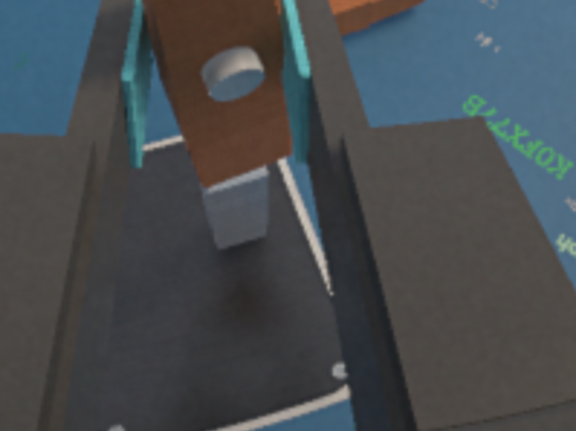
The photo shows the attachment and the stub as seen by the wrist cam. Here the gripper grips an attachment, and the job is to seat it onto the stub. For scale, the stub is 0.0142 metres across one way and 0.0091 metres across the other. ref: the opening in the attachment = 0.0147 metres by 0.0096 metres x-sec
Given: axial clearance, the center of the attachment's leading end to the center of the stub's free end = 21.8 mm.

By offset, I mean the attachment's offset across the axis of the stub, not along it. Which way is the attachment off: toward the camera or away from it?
Toward the camera, 4.3 mm.
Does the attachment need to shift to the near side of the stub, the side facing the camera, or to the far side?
far
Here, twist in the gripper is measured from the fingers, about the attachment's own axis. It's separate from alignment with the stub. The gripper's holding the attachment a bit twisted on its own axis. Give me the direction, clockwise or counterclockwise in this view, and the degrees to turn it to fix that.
Clockwise, 20°
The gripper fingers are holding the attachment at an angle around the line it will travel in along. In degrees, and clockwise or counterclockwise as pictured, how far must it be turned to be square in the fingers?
20 degrees, clockwise
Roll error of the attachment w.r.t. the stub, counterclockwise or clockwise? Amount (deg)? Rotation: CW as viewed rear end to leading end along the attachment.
Counterclockwise, 4°
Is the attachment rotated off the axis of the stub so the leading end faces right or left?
Right
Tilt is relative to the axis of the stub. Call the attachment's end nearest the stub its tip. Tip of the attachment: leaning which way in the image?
Right
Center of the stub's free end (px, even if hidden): [231, 163]
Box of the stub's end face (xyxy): [205, 147, 256, 179]
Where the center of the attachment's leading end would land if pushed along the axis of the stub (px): [239, 180]
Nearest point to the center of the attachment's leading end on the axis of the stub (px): [227, 124]
